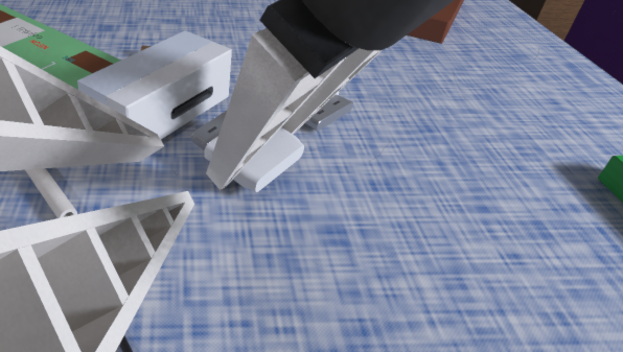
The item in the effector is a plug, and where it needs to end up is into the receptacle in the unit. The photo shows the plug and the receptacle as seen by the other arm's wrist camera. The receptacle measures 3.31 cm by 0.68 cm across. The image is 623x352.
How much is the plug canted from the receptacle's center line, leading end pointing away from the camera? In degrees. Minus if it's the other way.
0
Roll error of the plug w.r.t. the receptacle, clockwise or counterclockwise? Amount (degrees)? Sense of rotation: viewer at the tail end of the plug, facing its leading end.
6° counterclockwise
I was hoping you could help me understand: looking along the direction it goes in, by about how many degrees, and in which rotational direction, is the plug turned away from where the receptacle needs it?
6° counterclockwise
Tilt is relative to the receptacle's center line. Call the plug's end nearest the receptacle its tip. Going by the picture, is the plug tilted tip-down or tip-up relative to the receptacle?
tip-up
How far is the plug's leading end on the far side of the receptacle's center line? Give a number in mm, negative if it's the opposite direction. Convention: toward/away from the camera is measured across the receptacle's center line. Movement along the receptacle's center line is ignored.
-3.8
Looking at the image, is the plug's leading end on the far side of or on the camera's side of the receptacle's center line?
Camera's side
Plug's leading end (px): (214, 122)
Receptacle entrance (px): (192, 102)
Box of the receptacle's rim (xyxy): [170, 86, 213, 119]
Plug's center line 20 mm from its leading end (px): (244, 143)
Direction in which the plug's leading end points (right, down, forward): [-0.70, -0.53, 0.49]
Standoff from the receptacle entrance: 19.1 mm
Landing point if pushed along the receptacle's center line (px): (185, 107)
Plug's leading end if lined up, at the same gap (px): (221, 116)
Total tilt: 7°
